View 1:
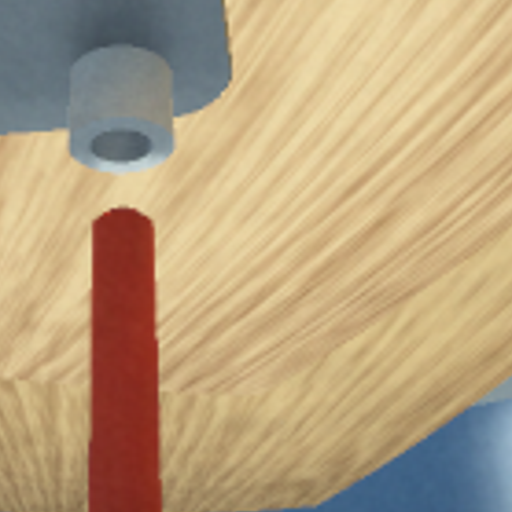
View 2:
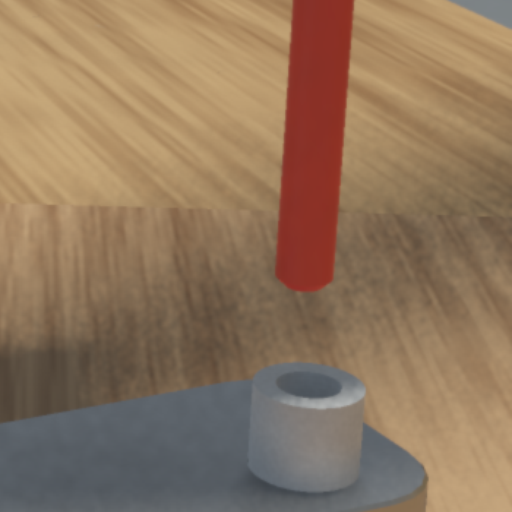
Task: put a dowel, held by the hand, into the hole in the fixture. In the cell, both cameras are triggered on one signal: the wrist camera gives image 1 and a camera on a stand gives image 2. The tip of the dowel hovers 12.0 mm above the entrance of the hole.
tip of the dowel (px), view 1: (122, 216)
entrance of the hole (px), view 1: (121, 146)
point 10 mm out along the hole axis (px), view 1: (122, 215)
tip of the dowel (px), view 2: (303, 285)
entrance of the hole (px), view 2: (308, 384)
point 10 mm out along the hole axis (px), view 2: (314, 310)
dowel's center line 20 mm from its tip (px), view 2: (314, 131)
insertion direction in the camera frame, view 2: [0.01, 0.95, 0.30]
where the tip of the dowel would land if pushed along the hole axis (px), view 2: (297, 373)
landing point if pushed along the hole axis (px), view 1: (121, 131)
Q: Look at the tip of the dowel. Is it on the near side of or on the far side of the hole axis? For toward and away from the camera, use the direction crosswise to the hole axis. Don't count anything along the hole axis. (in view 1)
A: near side
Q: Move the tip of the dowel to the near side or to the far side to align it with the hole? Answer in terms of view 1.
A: far side
